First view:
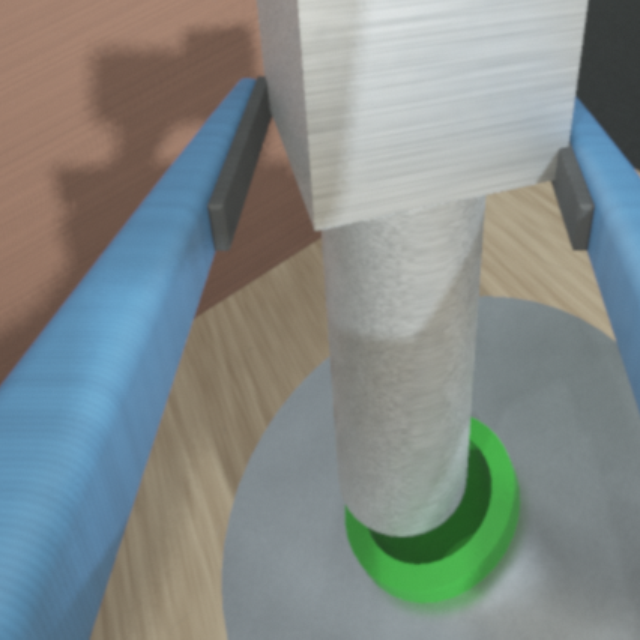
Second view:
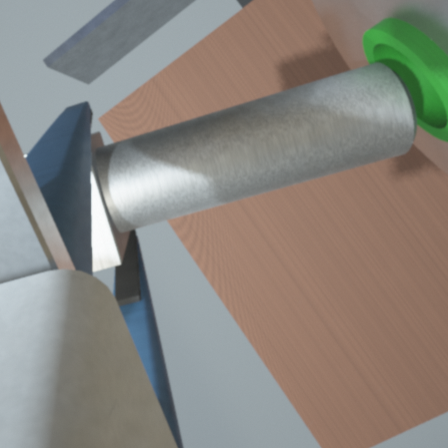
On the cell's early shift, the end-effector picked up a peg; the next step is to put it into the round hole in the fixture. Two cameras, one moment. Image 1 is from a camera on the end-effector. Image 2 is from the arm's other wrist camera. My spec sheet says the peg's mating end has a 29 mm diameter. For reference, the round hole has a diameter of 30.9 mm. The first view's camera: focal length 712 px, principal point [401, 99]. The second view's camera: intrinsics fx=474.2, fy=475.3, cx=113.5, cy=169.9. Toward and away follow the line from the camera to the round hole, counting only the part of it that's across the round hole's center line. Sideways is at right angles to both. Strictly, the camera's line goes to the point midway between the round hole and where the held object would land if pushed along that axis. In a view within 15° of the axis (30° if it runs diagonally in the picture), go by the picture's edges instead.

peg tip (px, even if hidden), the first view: [402, 476]
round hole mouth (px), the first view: [427, 491]
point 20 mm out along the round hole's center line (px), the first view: [397, 441]
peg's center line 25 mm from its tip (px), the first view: [402, 402]
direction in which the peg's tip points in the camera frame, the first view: [0.00, 0.88, 0.48]
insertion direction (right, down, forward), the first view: [0.34, 0.81, 0.48]
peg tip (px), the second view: [393, 107]
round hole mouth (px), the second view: [408, 86]
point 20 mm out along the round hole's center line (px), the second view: [346, 126]
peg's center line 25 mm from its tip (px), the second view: [310, 131]
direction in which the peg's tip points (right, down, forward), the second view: [0.95, -0.28, -0.14]
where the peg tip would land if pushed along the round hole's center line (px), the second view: [411, 95]
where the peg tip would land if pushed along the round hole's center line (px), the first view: [410, 490]

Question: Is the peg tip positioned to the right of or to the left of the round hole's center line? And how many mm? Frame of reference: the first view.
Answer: left, 3.0 mm

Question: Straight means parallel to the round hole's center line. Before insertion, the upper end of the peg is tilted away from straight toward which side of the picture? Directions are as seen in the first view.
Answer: Right

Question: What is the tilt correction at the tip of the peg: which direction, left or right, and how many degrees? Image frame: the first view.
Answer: Right, 18°

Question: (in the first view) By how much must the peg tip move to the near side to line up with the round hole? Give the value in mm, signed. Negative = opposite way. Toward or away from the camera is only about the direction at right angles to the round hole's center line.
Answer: +2.8

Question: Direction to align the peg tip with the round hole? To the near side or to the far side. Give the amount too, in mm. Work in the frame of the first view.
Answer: near side, 2.8 mm

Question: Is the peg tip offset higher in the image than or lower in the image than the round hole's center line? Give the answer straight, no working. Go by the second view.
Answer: lower

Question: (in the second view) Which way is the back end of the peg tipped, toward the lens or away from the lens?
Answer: Toward the lens
